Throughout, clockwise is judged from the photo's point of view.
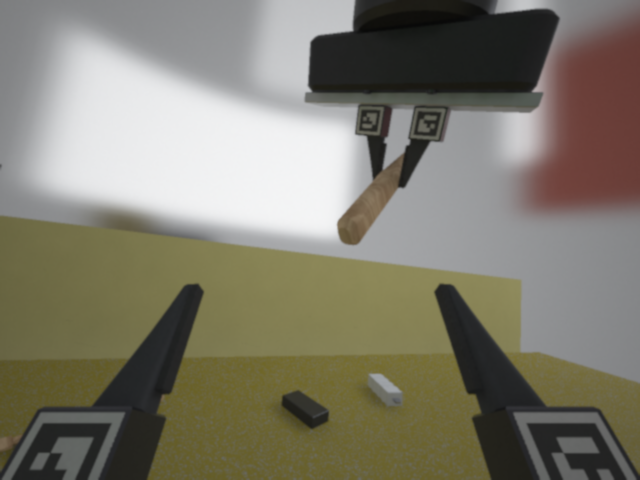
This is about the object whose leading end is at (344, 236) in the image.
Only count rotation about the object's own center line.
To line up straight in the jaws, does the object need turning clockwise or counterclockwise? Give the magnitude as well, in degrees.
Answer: 17° clockwise
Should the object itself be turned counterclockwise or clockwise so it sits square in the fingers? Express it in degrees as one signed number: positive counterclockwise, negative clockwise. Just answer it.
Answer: -17
